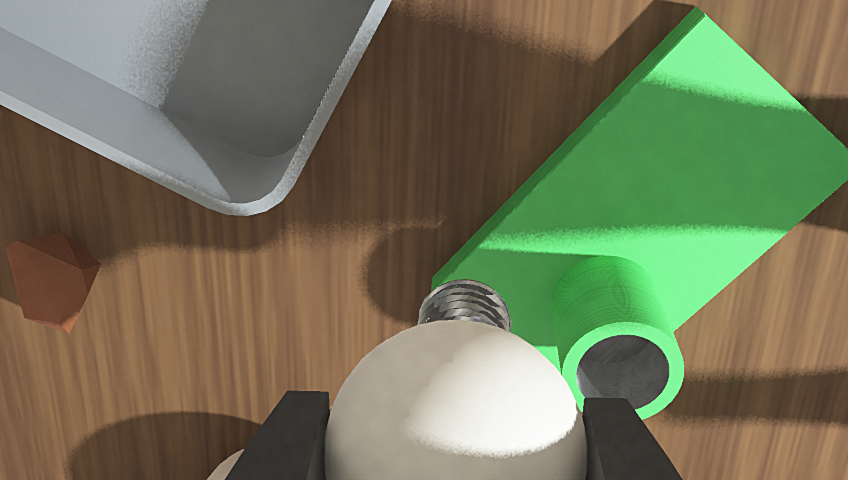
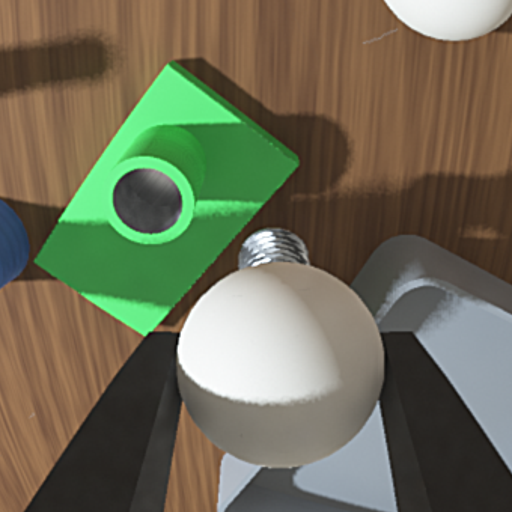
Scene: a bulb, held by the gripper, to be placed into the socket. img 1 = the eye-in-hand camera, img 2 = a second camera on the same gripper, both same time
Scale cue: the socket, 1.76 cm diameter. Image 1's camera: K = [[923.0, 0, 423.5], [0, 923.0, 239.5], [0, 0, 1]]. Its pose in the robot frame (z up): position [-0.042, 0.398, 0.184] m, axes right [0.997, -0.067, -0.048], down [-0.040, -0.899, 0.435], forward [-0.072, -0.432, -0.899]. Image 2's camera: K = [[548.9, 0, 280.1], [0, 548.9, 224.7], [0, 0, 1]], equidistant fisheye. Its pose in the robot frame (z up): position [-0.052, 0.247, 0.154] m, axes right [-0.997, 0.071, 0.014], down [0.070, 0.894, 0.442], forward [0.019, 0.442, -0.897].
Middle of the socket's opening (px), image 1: (622,374)
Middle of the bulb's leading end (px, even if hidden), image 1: (465,317)
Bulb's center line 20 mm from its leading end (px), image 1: (460,378)
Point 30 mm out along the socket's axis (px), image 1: (649,479)
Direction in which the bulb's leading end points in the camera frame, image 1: [0.08, -0.42, 0.90]
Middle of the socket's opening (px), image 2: (147,201)
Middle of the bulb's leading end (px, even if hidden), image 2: (273,256)
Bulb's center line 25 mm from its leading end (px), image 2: (277,319)
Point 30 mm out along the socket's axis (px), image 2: (115,265)
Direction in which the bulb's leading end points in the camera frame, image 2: [-0.04, -0.46, 0.89]
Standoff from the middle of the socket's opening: 3.2 mm
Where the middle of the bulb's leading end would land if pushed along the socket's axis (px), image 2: (273,250)
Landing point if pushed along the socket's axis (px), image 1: (465,308)
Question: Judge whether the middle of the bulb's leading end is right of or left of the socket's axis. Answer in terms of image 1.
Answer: Left
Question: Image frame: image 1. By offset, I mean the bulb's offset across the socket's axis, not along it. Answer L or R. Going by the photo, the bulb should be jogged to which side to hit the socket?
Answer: R
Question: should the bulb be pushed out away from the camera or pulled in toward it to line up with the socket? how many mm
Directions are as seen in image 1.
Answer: pushed out away from the camera, 18.3 mm
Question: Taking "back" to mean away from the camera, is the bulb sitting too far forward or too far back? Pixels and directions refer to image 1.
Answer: too far forward
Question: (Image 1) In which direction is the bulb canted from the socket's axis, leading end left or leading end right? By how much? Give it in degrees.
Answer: 1 degree right
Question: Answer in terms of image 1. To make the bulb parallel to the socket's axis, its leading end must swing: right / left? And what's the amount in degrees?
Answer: 1 degree left
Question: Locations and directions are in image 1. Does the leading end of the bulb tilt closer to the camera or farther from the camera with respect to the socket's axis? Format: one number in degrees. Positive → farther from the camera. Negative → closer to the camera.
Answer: 1
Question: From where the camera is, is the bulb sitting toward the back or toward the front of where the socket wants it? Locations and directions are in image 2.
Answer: back
